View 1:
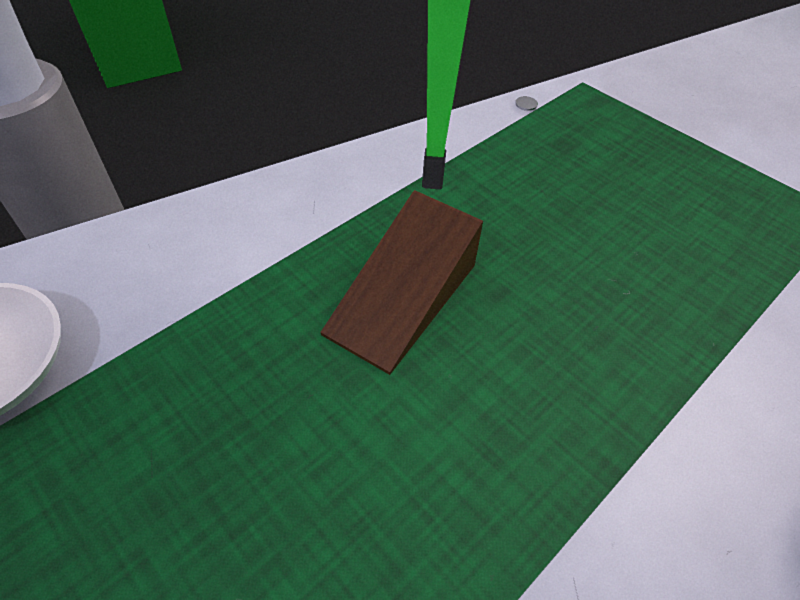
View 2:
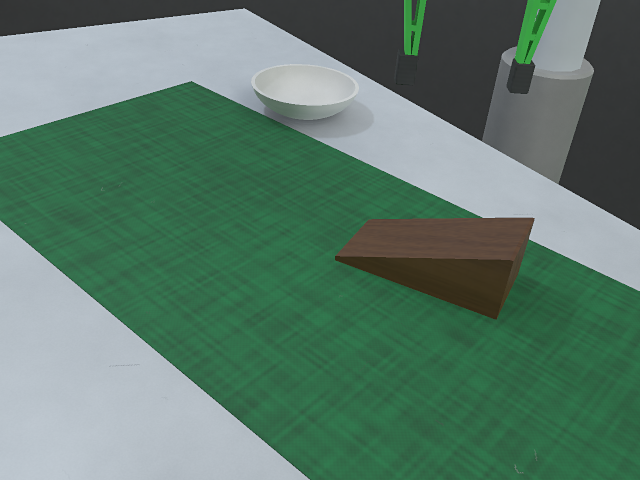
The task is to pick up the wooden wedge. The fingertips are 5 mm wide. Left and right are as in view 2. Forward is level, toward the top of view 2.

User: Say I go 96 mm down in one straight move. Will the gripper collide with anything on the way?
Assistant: Yes
